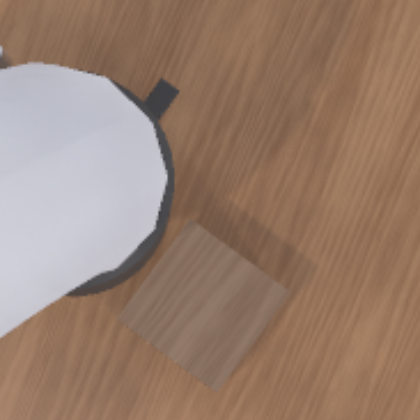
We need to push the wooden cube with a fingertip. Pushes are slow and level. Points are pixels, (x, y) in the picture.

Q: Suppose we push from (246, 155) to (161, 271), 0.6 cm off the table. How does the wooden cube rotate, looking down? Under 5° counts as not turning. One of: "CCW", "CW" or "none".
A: CCW
